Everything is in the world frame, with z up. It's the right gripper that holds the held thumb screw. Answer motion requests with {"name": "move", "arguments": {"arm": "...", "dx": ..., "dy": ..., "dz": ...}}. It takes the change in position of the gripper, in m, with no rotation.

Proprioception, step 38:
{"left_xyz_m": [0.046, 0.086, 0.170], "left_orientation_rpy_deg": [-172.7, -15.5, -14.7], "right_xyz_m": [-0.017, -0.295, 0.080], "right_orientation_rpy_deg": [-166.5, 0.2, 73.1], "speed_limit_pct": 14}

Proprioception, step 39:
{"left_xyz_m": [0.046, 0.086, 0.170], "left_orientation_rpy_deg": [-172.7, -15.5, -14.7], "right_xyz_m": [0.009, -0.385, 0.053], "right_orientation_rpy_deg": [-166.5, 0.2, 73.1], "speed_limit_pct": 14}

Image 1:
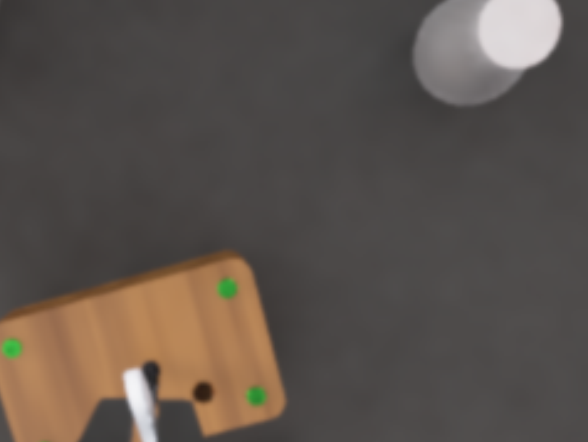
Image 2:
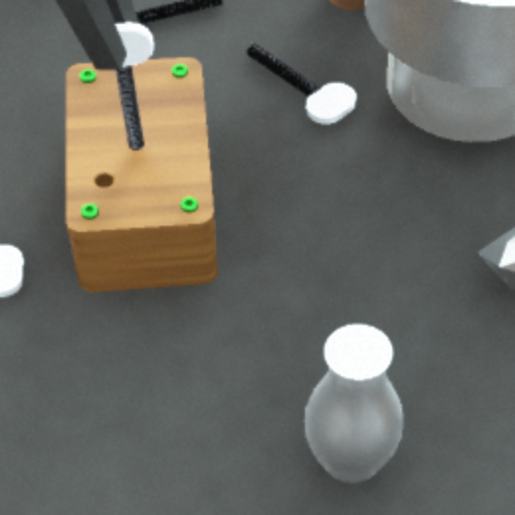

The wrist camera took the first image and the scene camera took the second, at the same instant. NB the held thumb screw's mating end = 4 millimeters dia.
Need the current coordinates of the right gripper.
[0.009, -0.385, 0.053]
